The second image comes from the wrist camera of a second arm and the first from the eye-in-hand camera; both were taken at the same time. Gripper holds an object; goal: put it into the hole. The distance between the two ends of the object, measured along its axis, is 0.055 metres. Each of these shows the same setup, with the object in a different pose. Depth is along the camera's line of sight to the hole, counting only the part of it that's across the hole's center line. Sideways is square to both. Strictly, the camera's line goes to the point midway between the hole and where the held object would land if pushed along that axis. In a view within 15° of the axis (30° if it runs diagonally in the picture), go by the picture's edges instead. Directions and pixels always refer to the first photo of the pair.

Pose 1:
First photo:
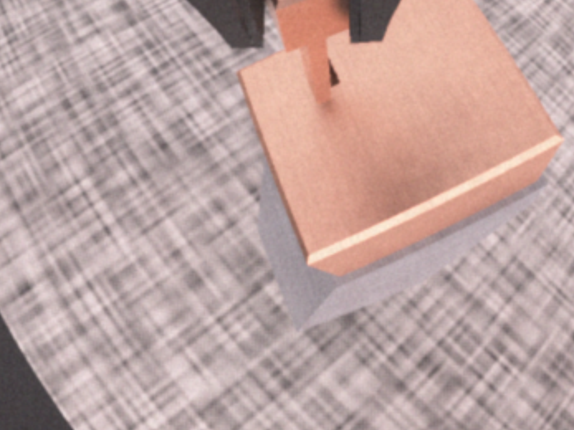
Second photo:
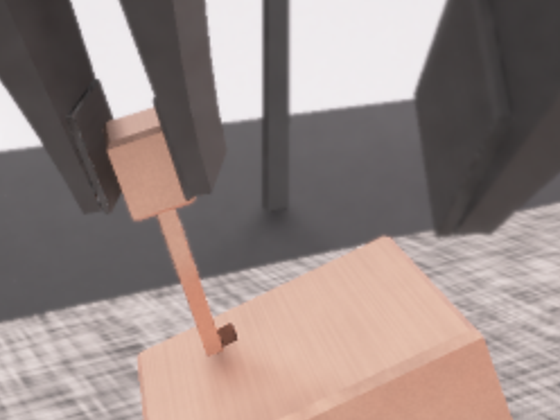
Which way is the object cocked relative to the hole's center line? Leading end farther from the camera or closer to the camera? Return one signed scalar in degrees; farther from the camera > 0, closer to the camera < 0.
+8

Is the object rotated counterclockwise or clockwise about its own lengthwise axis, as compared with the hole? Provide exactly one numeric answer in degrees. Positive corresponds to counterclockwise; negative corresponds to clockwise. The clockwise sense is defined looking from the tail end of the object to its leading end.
0

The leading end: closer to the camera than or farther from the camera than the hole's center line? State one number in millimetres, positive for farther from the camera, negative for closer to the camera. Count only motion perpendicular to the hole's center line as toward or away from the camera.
-3.9

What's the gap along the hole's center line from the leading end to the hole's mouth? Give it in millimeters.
1.3 mm

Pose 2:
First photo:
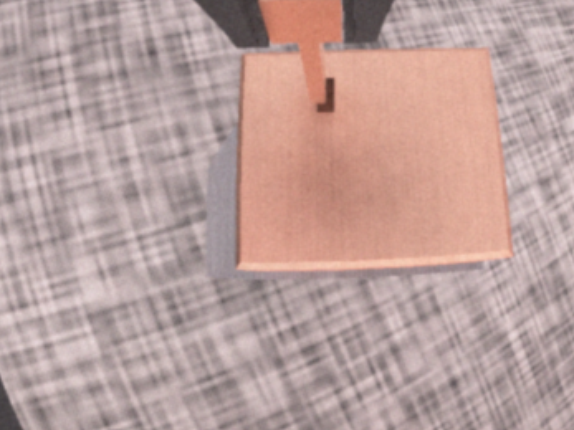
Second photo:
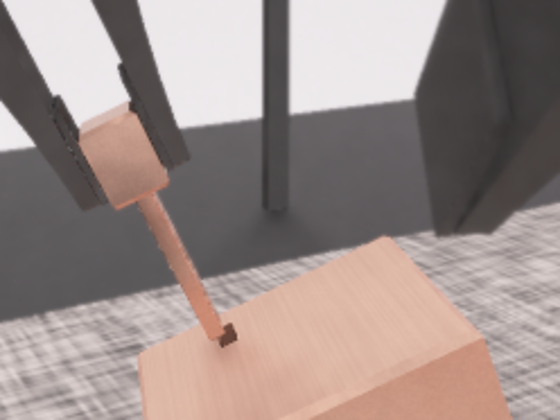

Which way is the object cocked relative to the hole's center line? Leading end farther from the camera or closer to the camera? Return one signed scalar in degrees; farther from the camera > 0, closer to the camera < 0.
0

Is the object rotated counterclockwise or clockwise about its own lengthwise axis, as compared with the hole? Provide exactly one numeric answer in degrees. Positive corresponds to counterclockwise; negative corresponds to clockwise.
-1

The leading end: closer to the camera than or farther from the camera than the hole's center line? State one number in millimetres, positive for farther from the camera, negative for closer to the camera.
+1.7

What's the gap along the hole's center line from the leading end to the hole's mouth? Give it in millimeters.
1.4 mm

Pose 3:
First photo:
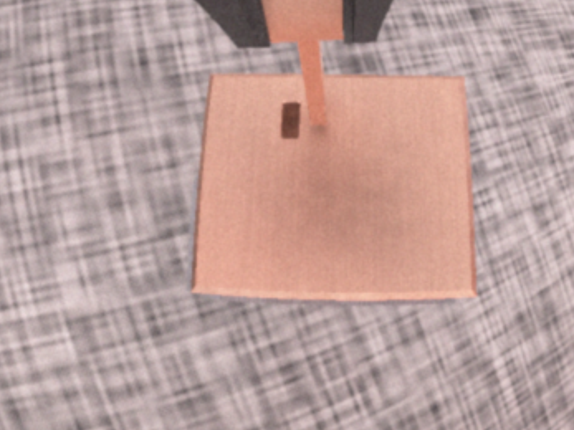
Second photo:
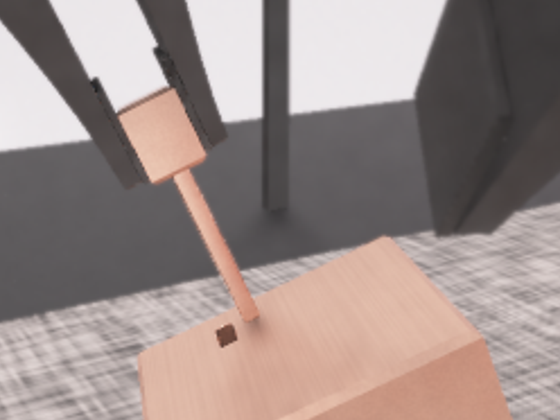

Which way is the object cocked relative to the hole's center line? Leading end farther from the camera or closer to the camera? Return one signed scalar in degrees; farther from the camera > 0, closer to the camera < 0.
-7

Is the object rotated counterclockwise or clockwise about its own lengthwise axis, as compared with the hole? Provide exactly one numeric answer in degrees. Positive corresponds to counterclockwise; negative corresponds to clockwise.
+3

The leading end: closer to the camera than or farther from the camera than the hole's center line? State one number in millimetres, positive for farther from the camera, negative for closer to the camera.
+0.6

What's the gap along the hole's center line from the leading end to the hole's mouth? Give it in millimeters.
0.7 mm

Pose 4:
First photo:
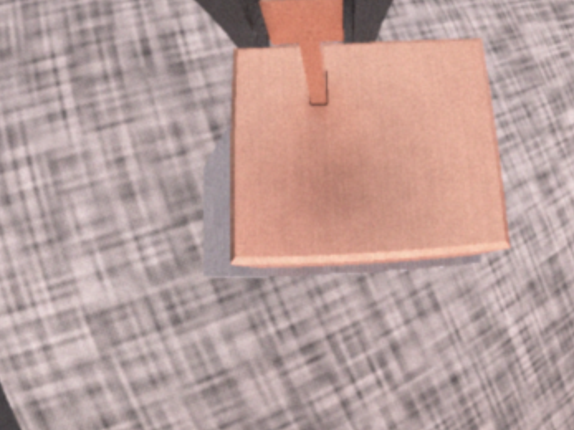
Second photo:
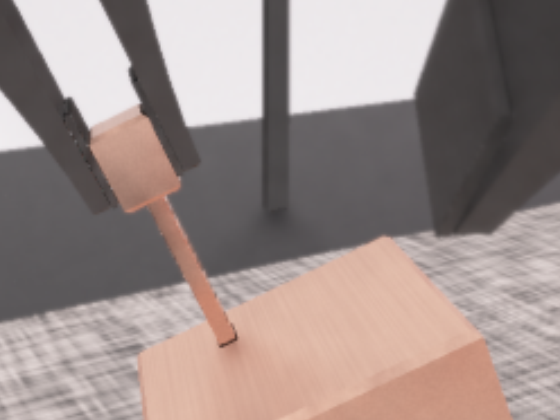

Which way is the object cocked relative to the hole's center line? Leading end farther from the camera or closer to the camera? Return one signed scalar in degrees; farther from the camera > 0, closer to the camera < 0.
0

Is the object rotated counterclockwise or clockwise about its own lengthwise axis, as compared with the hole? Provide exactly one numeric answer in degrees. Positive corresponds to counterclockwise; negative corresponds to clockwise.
0

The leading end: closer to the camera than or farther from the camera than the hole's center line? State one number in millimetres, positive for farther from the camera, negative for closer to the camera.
0.0

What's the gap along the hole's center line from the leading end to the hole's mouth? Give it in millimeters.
0.2 mm

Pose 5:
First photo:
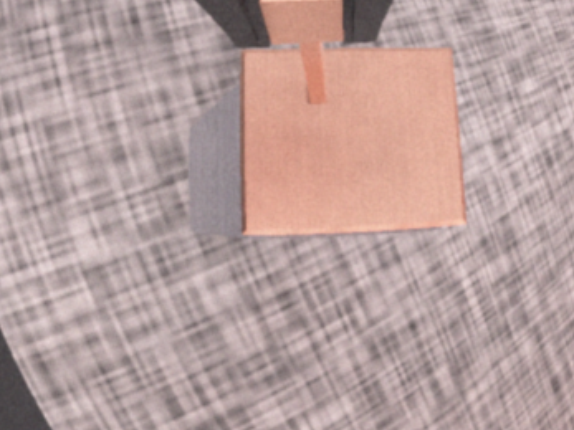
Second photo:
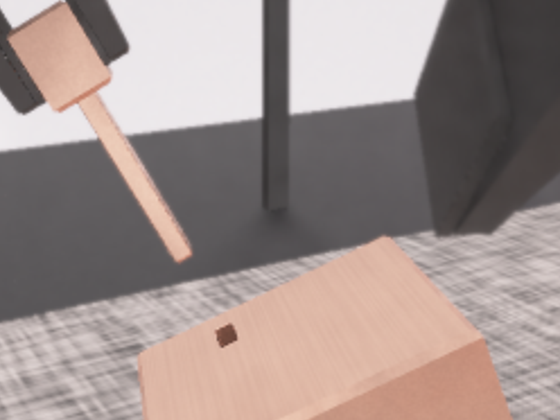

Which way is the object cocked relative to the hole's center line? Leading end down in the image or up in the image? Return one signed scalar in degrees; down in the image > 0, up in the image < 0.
+7

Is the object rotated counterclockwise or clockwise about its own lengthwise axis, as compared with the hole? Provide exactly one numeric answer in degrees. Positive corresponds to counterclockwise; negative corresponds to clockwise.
0

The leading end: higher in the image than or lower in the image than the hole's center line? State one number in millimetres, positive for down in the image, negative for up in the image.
+6.3

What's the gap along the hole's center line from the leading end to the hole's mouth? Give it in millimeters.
24.7 mm

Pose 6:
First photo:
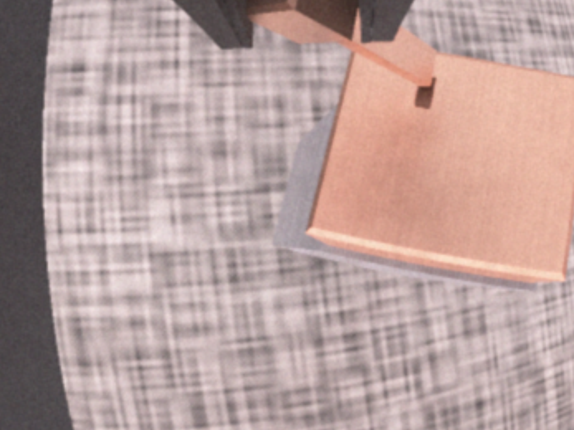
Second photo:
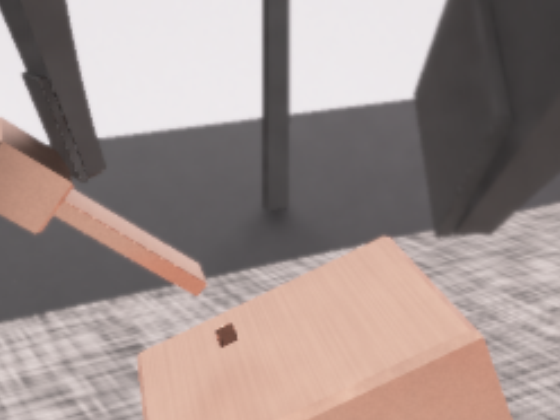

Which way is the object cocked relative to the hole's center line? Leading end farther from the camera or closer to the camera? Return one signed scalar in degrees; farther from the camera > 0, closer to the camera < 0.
+8

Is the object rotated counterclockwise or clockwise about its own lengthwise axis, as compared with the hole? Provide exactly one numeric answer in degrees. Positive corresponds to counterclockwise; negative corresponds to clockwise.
-1

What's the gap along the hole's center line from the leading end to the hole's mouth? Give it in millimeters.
15.1 mm
